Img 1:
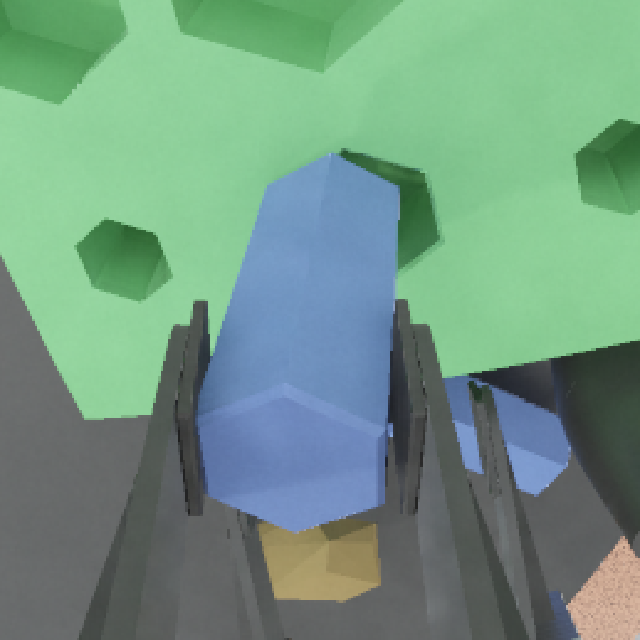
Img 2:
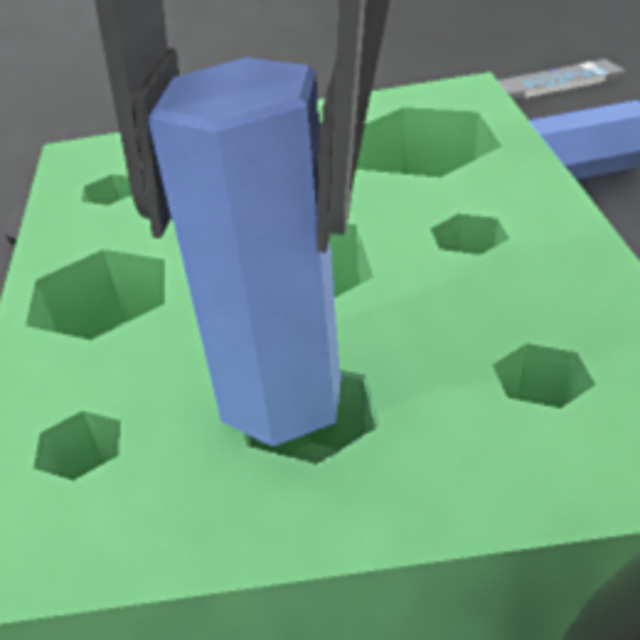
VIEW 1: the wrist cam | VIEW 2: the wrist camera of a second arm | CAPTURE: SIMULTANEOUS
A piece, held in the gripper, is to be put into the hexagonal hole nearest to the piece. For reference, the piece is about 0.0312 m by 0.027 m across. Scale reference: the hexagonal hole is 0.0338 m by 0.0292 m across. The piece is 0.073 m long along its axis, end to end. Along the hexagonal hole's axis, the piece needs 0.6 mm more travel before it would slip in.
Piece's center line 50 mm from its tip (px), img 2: [252, 211]
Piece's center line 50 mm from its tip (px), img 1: [307, 367]
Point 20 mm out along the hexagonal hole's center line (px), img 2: [300, 344]
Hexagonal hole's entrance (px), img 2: [308, 409]
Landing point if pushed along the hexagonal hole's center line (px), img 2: [282, 404]
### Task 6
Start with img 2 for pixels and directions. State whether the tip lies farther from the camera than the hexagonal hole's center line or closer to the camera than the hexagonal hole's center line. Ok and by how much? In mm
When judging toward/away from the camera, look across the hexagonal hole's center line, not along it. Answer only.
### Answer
Farther, 3 mm
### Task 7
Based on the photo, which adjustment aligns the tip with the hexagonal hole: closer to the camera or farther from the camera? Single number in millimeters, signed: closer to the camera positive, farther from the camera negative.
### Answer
3
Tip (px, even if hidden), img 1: [333, 216]
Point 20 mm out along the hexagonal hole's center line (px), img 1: [359, 276]
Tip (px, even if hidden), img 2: [282, 403]
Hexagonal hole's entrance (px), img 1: [364, 221]
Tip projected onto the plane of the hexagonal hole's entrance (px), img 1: [334, 215]
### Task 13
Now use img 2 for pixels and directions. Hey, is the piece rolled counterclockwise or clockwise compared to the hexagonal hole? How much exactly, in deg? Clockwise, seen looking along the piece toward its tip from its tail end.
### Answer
Clockwise, 13°
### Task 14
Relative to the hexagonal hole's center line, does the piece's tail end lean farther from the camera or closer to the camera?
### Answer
Farther
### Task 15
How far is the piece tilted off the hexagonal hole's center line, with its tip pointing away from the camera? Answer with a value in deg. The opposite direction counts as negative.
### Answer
-2
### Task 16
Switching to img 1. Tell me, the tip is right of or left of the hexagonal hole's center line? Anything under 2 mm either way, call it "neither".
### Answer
Left
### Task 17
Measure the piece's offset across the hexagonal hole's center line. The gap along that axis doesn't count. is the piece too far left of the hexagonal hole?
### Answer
yes
